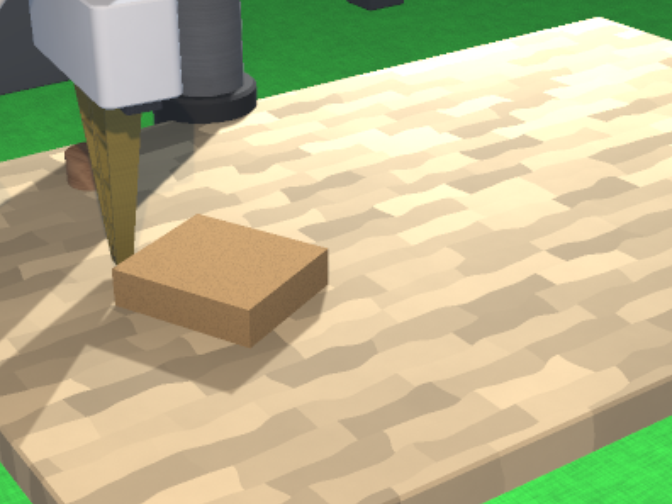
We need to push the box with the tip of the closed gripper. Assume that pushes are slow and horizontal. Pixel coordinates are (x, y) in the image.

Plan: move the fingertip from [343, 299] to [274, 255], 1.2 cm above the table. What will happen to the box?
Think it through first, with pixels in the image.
In the image, it goes mostly left.
The center of mass is at [222, 276].
The push's line passes above the center of mass.
Pushing left, above the center of mass, turns it counterclockwise.
Answer: It slides, and turns counterclockwise by about 35° (seen from above).
